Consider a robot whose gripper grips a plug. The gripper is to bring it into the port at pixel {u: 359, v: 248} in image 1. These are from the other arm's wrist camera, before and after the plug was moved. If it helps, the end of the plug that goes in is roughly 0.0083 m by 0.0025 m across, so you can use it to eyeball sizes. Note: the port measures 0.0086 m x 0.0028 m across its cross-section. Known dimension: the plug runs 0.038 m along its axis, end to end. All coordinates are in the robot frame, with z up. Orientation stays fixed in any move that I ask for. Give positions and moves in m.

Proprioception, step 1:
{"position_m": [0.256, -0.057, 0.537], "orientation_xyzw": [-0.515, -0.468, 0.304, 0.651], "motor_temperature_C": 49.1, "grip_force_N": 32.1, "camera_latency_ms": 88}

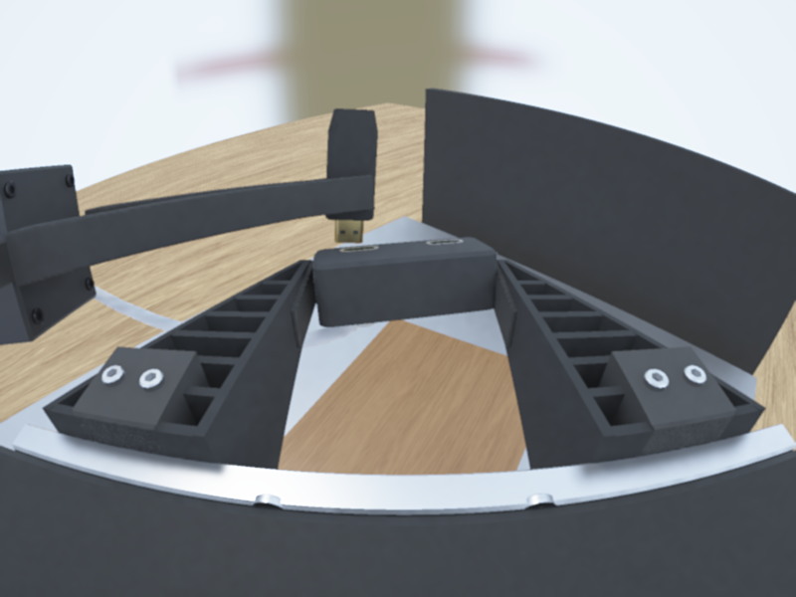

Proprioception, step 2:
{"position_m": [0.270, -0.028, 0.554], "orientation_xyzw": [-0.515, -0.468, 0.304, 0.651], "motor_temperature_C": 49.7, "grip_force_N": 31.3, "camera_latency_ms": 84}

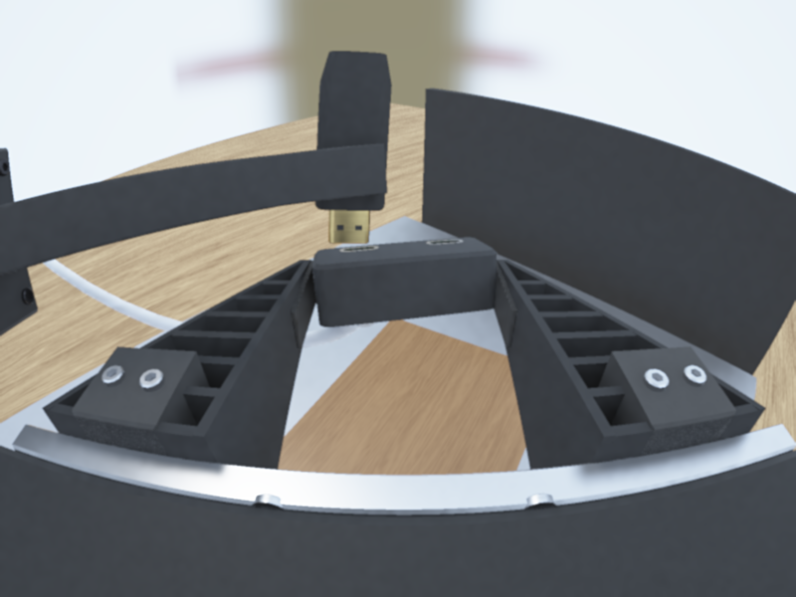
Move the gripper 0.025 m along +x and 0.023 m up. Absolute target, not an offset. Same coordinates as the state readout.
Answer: [0.295, -0.028, 0.577]
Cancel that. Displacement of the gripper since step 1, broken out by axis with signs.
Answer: [0.014, 0.029, 0.017]
